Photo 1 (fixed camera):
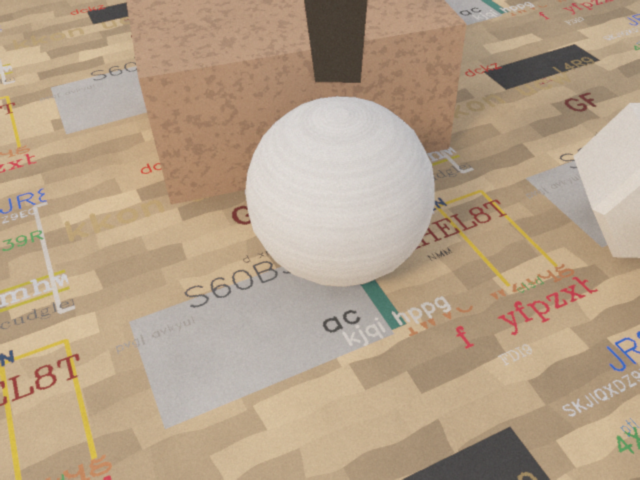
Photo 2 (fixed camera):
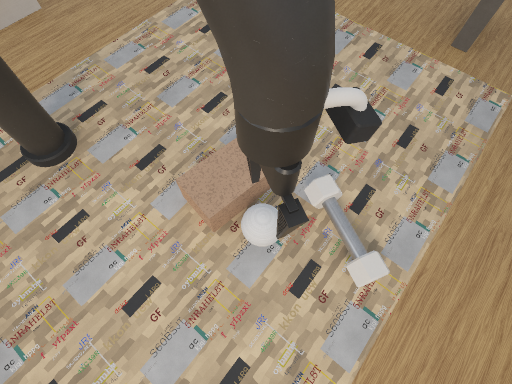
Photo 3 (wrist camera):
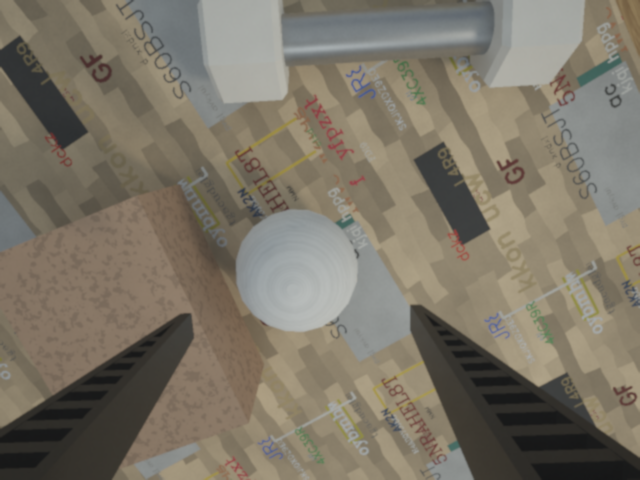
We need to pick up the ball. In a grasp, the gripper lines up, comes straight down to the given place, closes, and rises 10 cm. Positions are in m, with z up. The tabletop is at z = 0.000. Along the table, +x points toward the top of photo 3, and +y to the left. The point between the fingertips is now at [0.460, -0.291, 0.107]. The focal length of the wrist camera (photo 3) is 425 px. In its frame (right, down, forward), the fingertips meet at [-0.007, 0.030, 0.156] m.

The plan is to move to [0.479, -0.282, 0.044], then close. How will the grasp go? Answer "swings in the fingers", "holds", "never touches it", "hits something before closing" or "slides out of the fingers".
slides out of the fingers

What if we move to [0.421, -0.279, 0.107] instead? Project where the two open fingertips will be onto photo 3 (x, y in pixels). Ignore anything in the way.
[166, 418] and [371, 411]
